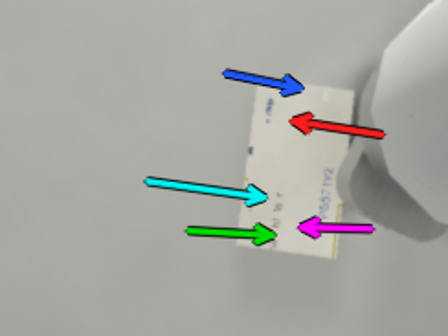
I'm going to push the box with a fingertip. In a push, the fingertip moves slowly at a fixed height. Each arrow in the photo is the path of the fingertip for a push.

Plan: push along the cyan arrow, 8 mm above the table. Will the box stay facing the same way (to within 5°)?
No.
